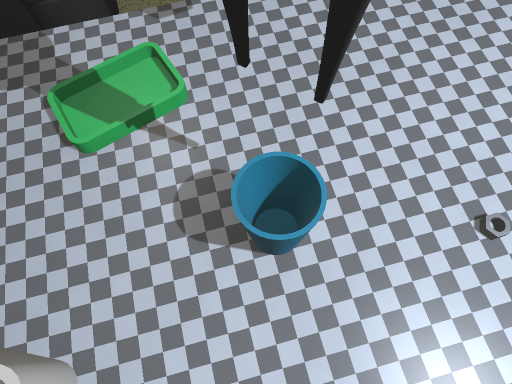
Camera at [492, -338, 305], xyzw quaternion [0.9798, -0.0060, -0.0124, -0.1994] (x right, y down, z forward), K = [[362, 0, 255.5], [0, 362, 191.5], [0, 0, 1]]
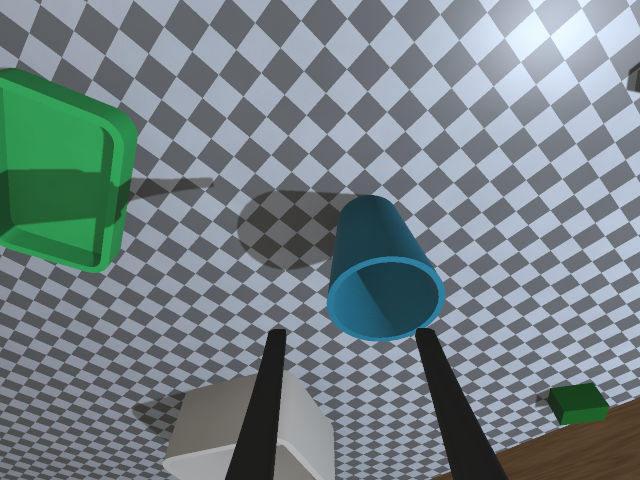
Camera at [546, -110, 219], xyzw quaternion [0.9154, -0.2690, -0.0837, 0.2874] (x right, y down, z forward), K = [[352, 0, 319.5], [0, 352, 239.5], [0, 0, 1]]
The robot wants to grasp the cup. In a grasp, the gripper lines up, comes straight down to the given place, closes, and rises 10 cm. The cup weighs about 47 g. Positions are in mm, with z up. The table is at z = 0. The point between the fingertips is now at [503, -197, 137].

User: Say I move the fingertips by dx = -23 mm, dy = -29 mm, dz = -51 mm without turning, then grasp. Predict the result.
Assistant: The fingers miss it, and close on air.

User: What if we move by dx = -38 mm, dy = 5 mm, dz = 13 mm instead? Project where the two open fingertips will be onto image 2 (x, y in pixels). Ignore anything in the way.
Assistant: [184, 393] and [314, 392]

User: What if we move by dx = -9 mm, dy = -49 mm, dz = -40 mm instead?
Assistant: [334, 332] and [421, 331]

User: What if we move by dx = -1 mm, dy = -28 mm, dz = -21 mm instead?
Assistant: [324, 332] and [428, 332]
